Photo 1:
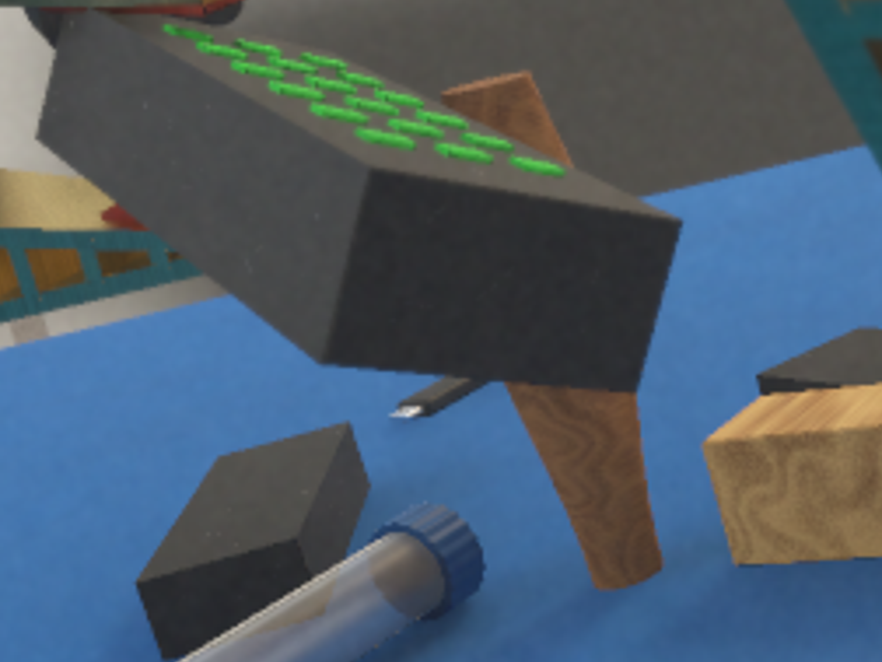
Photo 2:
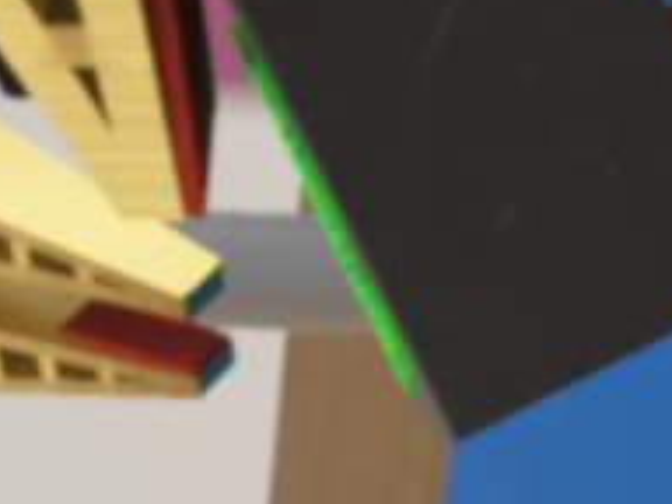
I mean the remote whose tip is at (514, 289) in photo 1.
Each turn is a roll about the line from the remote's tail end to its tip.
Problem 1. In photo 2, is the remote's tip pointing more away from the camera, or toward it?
away
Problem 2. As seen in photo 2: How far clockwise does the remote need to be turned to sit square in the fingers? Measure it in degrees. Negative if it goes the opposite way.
+27
